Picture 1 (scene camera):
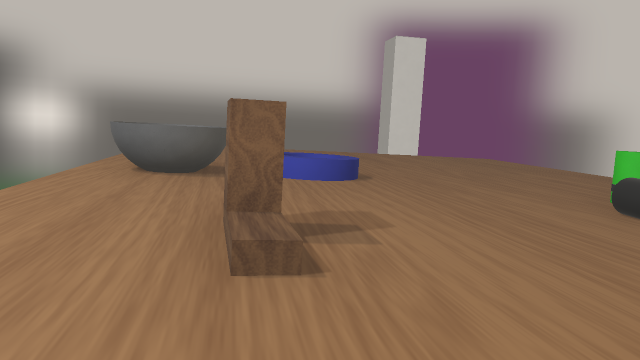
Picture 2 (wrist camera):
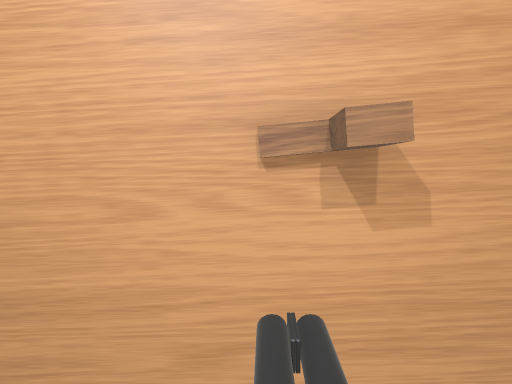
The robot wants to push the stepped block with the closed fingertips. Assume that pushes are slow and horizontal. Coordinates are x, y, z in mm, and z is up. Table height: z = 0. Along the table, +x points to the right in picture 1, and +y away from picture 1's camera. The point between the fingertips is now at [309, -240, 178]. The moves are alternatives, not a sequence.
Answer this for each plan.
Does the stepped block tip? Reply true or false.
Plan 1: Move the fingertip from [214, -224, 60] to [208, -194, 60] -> false
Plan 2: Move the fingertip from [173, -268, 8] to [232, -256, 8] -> false
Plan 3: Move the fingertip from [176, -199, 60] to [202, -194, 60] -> true
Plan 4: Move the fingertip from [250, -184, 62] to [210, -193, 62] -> true
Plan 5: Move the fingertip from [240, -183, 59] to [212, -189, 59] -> true
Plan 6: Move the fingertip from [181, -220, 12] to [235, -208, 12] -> false
